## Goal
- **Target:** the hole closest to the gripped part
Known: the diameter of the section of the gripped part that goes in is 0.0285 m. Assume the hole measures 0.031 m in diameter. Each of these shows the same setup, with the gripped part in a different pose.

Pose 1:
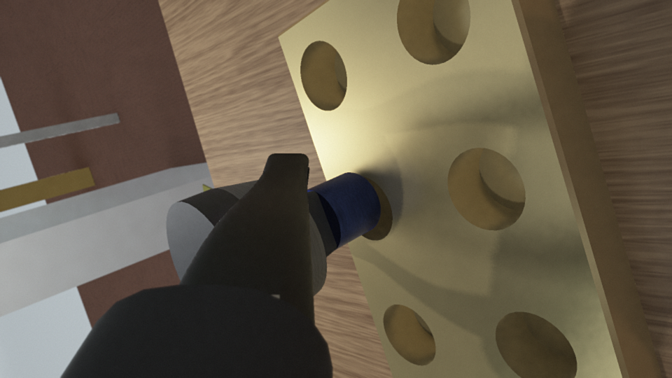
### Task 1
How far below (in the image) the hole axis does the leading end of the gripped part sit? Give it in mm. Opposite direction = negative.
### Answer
-4.8

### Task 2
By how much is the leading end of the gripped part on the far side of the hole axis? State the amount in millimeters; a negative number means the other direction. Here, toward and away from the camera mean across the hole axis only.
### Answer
0.3

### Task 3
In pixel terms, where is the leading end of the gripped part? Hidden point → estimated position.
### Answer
(358, 200)

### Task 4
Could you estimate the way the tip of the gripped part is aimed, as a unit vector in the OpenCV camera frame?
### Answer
[0.72, -0.33, 0.61]

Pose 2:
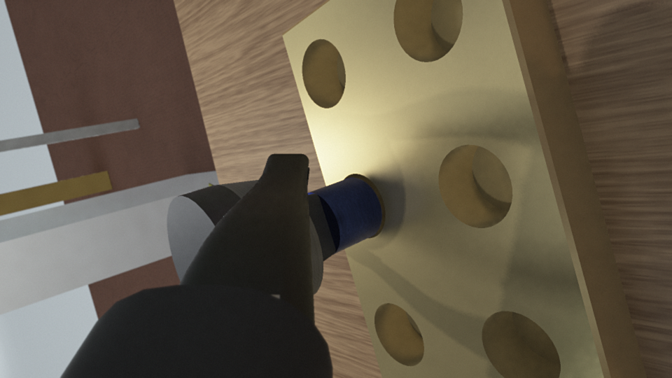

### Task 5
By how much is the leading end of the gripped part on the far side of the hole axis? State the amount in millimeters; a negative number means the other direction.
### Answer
-2.3

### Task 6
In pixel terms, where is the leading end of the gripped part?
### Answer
(360, 206)

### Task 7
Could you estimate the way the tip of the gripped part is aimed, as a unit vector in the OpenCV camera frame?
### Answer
[0.75, -0.28, 0.59]

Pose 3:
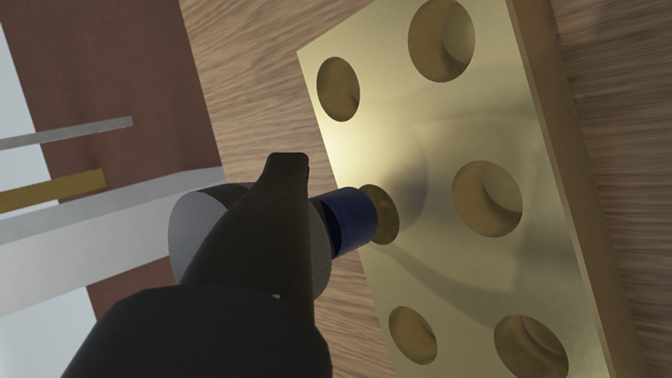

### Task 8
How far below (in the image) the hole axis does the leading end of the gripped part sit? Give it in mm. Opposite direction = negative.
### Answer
-3.5

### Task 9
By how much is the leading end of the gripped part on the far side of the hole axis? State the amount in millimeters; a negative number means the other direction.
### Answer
-1.9

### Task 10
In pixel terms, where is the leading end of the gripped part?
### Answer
(354, 215)

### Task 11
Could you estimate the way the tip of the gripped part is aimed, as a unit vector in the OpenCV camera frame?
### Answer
[0.67, -0.21, 0.71]

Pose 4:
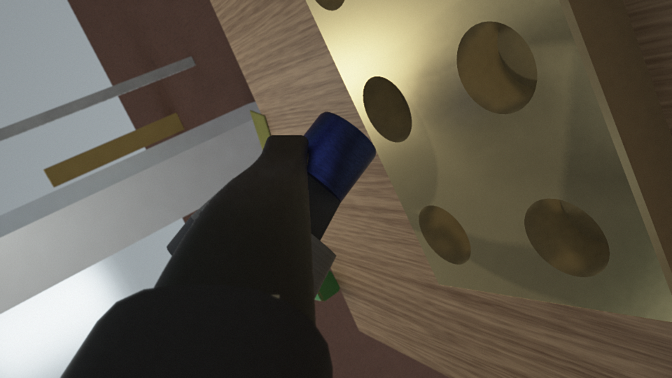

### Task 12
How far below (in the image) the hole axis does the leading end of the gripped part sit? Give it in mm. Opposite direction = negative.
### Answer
1.3

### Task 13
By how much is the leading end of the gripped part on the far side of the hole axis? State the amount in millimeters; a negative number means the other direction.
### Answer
-2.8

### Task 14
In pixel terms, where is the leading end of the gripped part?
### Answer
(349, 133)

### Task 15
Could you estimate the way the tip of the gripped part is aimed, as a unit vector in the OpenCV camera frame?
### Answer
[0.60, -0.79, 0.16]

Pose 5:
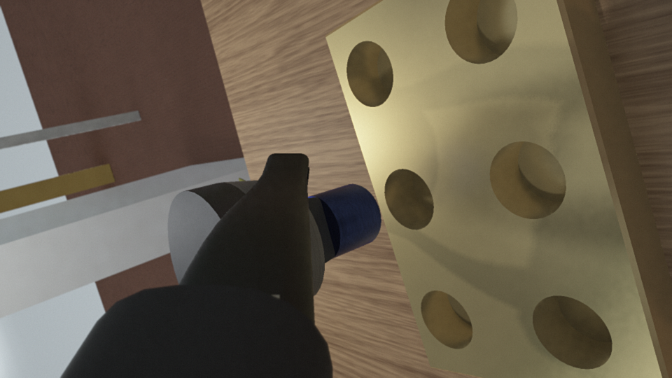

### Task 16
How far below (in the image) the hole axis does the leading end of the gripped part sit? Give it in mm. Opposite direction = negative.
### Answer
-3.5

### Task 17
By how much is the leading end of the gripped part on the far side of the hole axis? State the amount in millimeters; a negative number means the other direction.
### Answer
4.5

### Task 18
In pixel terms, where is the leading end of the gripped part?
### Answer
(359, 213)

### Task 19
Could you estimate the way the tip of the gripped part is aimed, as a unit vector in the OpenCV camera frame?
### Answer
[0.74, -0.23, 0.63]

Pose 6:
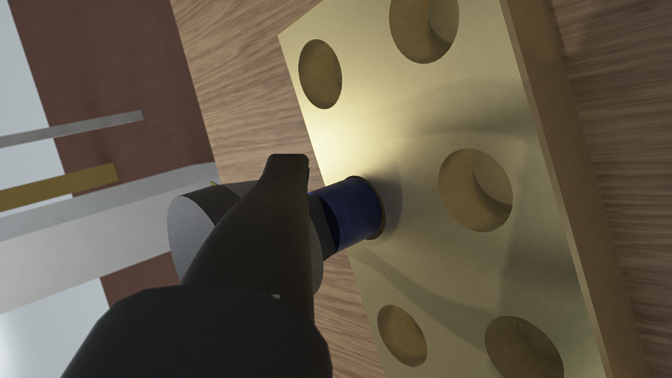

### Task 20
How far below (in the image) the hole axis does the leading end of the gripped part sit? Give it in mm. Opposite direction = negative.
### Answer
-0.6

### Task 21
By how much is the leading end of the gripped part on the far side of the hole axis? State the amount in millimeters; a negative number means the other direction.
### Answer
-0.4

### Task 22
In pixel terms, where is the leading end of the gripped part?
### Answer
(360, 206)

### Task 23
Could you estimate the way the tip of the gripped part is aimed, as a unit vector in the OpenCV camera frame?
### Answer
[0.75, -0.28, 0.59]

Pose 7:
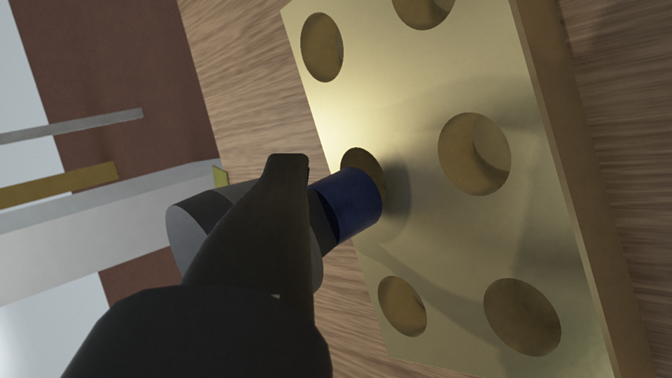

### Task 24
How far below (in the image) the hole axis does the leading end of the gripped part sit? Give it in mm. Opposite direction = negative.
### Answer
6.4

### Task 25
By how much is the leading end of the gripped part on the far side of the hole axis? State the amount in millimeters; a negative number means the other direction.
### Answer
-3.3

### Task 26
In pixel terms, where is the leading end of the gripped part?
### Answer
(360, 195)

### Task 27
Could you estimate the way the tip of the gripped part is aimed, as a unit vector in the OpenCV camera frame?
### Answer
[0.75, -0.38, 0.54]

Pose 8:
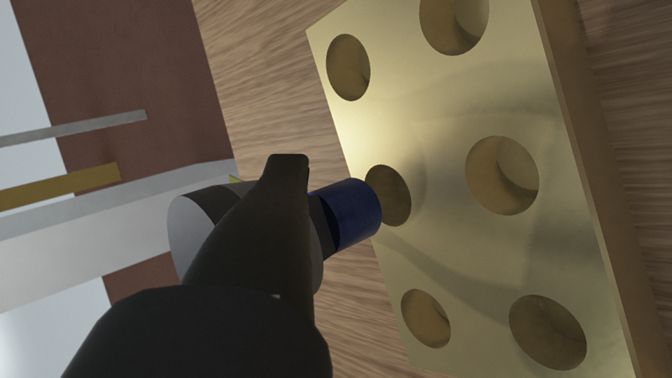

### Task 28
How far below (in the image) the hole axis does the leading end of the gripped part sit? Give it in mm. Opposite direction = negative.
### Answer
0.0

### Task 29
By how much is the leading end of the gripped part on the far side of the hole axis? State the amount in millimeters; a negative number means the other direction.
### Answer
0.0

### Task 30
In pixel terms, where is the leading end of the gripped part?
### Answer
(360, 206)

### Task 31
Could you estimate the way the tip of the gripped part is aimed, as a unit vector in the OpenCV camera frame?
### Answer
[0.75, -0.28, 0.59]
